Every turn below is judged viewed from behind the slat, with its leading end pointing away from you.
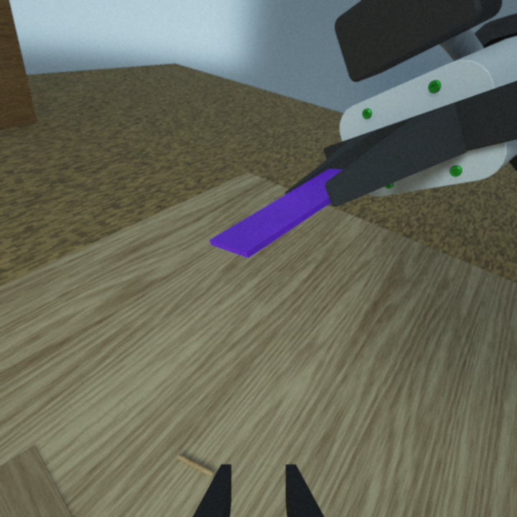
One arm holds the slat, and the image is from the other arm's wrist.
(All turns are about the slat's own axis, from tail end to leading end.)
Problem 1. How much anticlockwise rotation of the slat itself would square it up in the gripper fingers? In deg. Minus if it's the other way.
-13.8
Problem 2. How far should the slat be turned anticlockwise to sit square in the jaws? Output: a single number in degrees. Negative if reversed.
-13.8
